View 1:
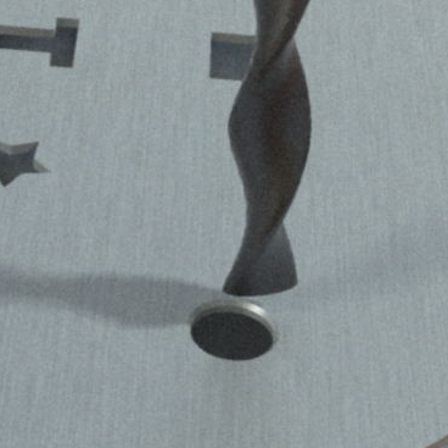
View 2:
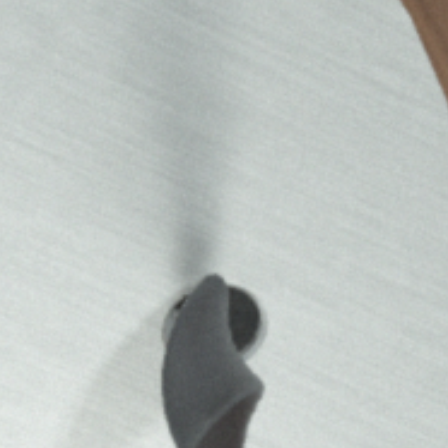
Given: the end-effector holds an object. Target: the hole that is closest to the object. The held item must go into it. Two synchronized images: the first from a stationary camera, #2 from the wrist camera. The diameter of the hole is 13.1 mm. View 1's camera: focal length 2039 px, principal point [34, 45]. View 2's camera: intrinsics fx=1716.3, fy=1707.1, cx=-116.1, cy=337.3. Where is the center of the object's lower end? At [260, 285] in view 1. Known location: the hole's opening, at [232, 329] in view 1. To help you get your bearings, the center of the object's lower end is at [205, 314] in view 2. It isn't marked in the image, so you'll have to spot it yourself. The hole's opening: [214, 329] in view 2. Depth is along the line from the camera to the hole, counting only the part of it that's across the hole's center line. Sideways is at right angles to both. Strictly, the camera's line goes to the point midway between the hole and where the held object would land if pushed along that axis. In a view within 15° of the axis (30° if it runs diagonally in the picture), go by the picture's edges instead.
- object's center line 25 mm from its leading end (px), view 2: [216, 420]
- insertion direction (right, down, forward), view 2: [-0.01, -0.53, 0.85]

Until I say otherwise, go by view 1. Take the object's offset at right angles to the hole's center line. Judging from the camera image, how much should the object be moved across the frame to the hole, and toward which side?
3.4 mm toward the left

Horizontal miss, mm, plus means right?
3.4 mm
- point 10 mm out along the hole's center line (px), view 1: [238, 279]
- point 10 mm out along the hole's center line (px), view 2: [228, 368]
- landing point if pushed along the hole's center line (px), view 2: [198, 294]

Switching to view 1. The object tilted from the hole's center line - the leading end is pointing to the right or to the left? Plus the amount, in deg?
right, 3°

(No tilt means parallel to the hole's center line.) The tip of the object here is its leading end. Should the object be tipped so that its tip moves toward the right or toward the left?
Its tip should move toward the left.
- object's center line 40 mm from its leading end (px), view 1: [273, 54]

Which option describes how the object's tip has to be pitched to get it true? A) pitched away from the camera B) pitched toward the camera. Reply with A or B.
A

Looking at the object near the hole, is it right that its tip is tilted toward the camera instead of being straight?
Yes

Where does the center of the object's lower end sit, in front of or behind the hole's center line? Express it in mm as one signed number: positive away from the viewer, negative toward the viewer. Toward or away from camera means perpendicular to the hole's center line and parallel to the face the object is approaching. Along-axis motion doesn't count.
5.1

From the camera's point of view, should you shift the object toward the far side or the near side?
The near side
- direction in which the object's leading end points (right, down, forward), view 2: [0.11, -0.52, 0.85]
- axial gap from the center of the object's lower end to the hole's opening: 5.2 mm
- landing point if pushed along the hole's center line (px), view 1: [256, 311]

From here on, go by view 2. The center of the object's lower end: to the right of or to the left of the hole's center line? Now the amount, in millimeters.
left, 0.5 mm

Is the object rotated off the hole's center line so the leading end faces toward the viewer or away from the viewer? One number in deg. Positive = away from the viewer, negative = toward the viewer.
3

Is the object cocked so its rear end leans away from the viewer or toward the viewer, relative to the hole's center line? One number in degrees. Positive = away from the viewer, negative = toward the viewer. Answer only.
-3
